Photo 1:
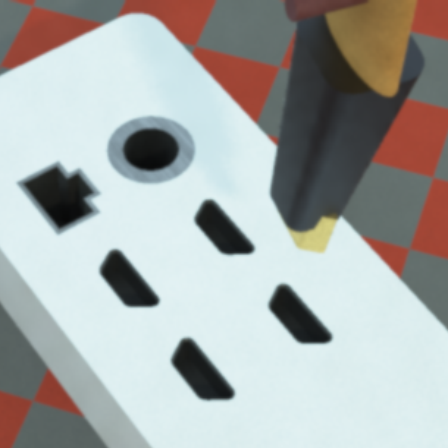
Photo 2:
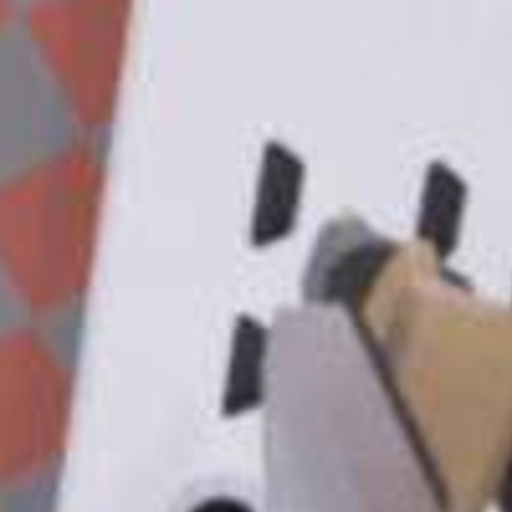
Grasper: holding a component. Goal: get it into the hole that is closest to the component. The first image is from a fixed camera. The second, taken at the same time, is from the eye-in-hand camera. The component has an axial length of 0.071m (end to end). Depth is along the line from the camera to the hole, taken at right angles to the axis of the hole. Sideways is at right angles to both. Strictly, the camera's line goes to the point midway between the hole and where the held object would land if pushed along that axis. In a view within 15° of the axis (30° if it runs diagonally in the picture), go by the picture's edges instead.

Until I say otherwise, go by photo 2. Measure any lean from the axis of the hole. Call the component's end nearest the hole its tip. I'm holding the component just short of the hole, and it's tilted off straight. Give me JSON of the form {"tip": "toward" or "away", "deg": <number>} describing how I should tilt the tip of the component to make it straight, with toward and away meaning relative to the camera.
{"tip": "toward", "deg": 7}
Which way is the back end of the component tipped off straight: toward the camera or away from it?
The back end is tipped toward the camera.
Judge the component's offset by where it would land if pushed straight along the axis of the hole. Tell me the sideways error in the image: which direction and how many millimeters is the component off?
Right, 3 mm
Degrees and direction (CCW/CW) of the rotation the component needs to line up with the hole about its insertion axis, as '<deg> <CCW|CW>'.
11 CCW
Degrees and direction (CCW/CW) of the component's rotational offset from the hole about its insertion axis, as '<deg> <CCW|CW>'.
11 CW
